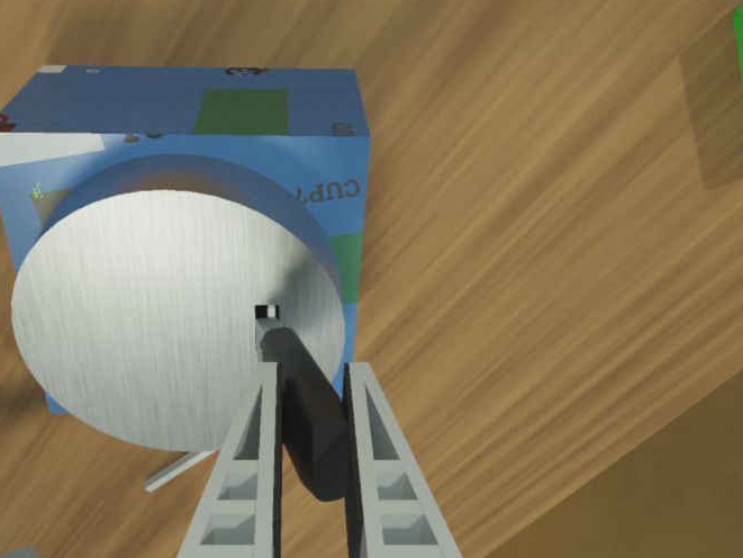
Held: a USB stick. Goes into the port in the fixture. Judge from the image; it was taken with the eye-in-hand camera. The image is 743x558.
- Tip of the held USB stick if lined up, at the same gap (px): (266, 338)
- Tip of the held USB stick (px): (266, 344)
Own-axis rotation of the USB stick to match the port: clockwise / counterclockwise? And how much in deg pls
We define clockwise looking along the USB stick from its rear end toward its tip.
Clockwise, 0.8 deg
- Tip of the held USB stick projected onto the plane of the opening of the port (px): (267, 334)
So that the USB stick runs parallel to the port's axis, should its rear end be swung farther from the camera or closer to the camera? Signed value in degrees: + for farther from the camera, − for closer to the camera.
16.8
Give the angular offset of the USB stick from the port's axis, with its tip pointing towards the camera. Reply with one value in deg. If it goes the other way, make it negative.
-16.8
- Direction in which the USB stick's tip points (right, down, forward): [-0.25, -0.29, 0.92]
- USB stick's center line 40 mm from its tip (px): (322, 444)
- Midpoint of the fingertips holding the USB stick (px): (312, 400)
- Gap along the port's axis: 3.1 mm
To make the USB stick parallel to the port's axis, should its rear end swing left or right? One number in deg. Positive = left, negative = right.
13.5
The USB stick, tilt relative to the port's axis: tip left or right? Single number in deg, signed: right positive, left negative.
-13.5
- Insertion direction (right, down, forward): [0.00, -0.56, 0.83]
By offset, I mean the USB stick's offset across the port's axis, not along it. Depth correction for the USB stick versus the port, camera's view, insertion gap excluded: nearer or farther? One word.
nearer
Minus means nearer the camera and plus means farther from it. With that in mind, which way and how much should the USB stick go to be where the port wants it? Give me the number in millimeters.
-1.6 mm
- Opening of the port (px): (267, 328)
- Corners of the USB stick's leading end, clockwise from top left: (254, 318), (276, 316), (278, 369), (257, 372)
